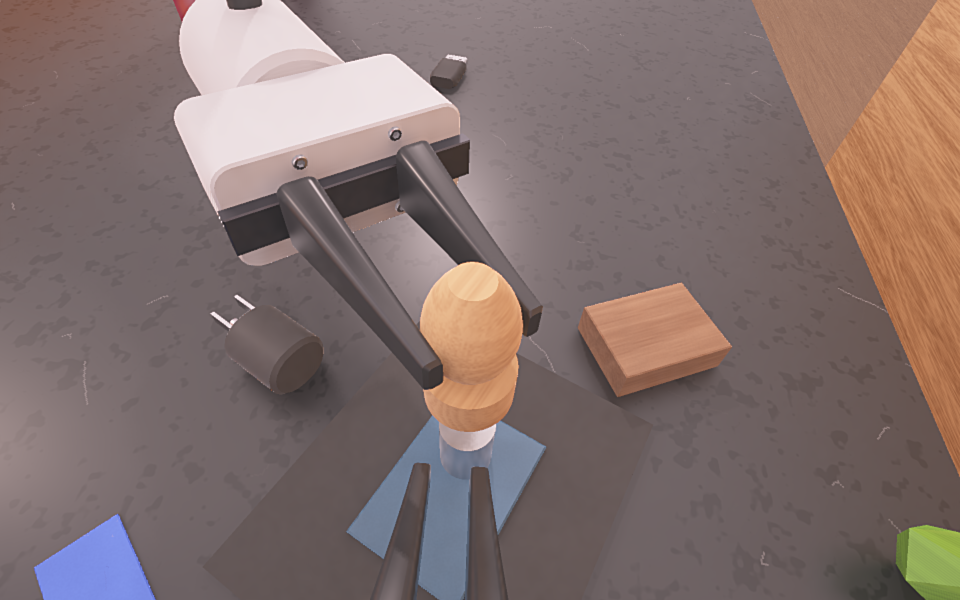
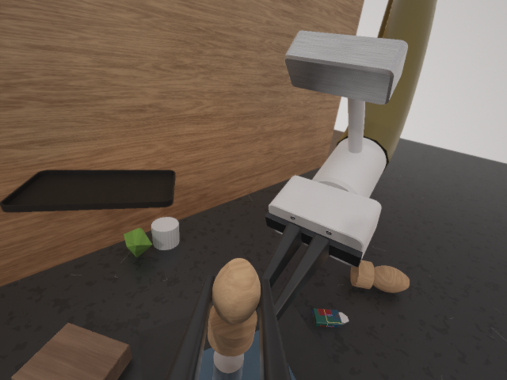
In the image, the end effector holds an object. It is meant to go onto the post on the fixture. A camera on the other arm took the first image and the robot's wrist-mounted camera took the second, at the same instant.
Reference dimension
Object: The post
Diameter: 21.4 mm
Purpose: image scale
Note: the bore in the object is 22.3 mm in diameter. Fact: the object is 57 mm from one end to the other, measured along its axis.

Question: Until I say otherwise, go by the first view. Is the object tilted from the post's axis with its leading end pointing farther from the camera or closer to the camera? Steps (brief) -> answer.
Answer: Leading end at (469, 389)
50 mm back along its center line: (472, 298)
If it were straight, that would be at (474, 293)
The difference has a component of 5.4 px closer to the camera
At about 2.95 px/mm, that's 5.4 / 2.95 = 1.8 mm
Its upper end leans asin(1.8 / 50) = 2° that way, so its leading end points farther from the camera
Final answer: Farther
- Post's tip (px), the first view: (467, 423)
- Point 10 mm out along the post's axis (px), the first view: (468, 410)
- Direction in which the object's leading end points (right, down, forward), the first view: [-0.04, 0.62, 0.78]
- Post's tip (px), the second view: (228, 356)
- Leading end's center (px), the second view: (231, 333)
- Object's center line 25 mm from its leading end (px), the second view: (234, 306)
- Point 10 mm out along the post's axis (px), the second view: (229, 347)
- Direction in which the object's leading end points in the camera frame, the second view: [-0.12, 0.90, 0.42]
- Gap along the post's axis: 25.0 mm
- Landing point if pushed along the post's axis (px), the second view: (228, 356)
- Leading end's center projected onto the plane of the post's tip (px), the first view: (467, 423)
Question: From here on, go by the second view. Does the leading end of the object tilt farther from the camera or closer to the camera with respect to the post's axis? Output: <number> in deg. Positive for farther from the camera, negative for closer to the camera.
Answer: -1
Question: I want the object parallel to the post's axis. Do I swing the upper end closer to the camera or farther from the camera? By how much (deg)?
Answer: 1° closer
